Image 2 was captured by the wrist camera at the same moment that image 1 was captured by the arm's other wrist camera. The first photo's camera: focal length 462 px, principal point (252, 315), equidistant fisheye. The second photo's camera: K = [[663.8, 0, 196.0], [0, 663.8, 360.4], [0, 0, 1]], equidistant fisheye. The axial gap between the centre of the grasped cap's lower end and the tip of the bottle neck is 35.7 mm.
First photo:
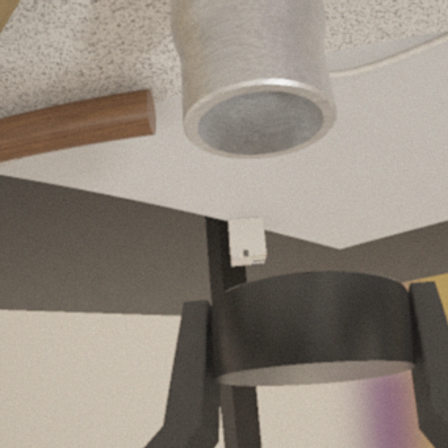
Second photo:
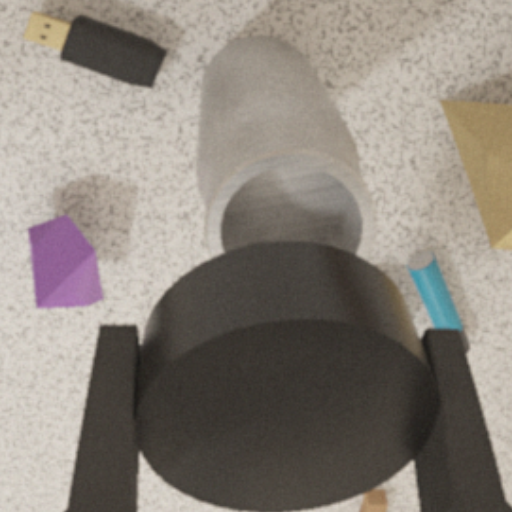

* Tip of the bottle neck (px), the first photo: (261, 126)
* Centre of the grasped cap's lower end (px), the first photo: (309, 302)
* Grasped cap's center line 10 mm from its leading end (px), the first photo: (313, 358)
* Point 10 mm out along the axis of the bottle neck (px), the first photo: (266, 171)
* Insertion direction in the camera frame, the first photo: [-0.09, -0.99, 0.12]
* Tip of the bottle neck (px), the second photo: (292, 232)
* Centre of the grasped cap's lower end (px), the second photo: (278, 352)
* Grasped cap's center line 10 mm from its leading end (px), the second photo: (286, 412)
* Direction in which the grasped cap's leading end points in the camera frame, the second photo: [0.00, -0.71, 0.70]
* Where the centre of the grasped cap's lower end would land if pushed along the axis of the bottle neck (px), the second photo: (262, 225)
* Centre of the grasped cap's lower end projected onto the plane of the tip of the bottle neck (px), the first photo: (287, 125)

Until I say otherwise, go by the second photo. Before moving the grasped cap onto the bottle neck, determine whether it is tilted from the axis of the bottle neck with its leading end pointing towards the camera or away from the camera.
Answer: Towards

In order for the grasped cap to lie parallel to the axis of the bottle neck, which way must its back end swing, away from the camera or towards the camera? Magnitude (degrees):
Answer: Towards, 7°

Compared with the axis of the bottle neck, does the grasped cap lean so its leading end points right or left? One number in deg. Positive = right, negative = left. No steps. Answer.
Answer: 0

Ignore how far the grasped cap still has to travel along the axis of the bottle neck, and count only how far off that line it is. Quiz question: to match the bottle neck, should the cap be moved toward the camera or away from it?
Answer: Away from it

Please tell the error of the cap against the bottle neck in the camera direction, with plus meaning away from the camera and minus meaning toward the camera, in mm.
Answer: -2.3 mm
